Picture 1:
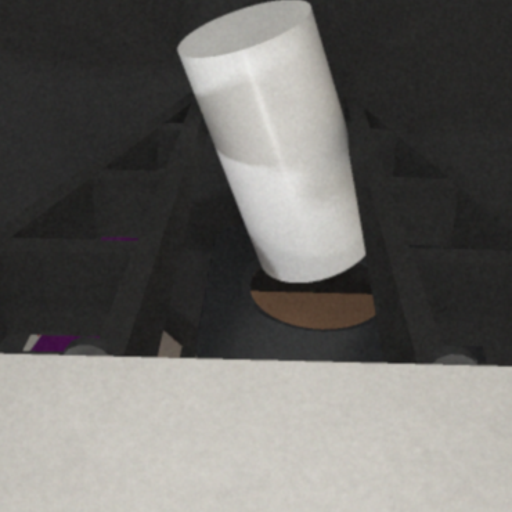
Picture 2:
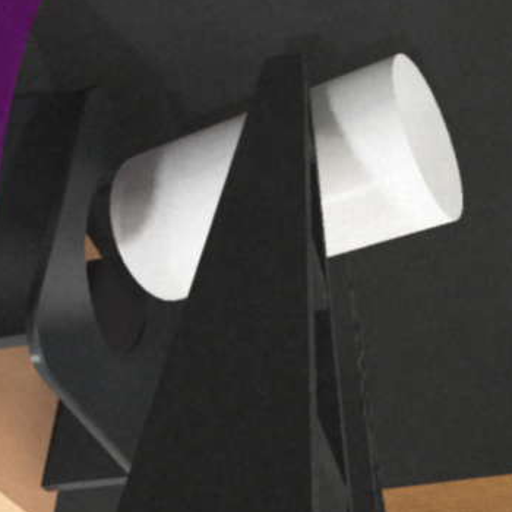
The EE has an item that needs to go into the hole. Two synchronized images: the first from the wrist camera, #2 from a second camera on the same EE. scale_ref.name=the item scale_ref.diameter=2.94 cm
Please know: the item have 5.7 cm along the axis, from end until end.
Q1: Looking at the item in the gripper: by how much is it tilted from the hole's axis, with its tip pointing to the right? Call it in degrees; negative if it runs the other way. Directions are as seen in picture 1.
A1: 18
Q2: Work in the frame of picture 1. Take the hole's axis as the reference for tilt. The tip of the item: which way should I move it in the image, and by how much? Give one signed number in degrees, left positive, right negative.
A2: 18°
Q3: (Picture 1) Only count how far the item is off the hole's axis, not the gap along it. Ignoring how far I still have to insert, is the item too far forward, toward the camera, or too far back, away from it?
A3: It's too far back.
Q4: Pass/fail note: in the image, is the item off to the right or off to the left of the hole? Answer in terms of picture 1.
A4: Off to the left
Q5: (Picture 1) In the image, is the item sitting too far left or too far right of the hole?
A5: Left
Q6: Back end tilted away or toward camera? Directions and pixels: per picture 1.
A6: toward
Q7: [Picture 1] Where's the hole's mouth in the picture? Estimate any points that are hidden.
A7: (318,283)
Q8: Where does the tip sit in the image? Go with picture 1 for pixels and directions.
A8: (317,242)
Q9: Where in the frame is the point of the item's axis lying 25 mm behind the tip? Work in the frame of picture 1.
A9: (287,155)
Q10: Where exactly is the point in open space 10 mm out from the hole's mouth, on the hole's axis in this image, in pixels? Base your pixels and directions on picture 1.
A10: (320,246)
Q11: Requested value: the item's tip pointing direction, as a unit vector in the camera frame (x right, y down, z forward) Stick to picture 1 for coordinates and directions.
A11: [0.29, 0.86, 0.42]
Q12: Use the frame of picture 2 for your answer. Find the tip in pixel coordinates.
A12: (160,225)
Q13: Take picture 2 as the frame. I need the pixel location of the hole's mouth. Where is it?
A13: (124,265)
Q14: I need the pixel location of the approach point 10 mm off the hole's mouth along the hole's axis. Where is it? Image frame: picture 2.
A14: (175,257)
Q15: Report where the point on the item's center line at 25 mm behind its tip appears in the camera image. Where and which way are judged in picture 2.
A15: (268,189)
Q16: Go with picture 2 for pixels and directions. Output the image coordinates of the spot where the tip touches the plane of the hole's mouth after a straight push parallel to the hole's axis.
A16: (129,230)
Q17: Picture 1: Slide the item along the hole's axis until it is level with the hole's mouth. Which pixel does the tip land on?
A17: (316,264)
